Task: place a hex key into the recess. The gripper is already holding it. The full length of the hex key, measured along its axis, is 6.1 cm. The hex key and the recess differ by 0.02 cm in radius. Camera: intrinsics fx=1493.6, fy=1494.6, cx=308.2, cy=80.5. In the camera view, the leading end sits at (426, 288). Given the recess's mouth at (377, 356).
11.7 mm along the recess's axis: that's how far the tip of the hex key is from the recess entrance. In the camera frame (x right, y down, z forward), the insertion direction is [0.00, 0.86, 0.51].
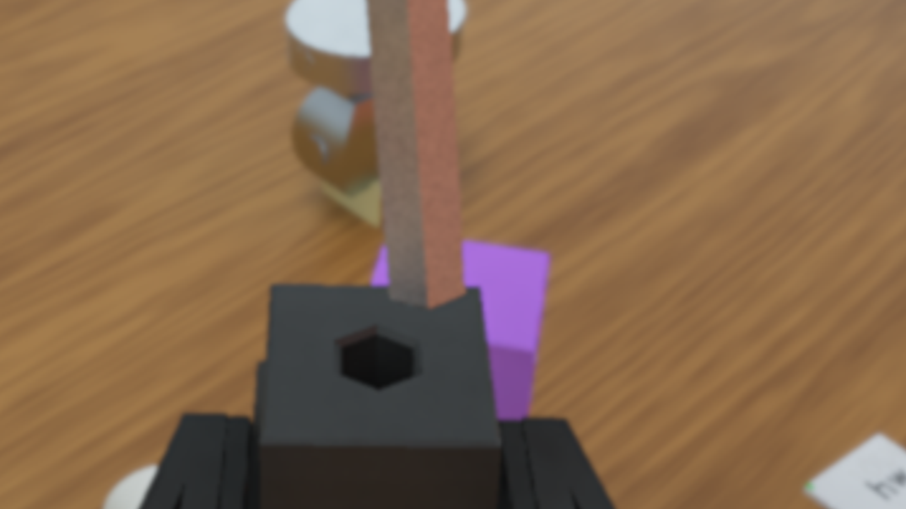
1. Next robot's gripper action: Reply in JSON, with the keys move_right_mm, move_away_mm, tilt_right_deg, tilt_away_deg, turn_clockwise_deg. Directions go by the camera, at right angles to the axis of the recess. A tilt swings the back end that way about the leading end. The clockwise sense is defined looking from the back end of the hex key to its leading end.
{"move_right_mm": -3.9, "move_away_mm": 4.9, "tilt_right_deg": 6, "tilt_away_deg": -5, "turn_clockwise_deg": 0}
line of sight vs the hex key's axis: 57°
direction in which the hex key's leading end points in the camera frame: [0.09, 0.90, 0.42]
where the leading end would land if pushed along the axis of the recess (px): (421, 397)
